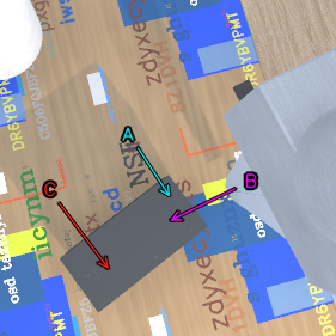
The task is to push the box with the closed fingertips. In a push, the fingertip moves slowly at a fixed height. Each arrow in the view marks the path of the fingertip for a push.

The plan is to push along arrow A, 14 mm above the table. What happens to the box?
It slides, and turns clockwise by about 25° (seen from above).
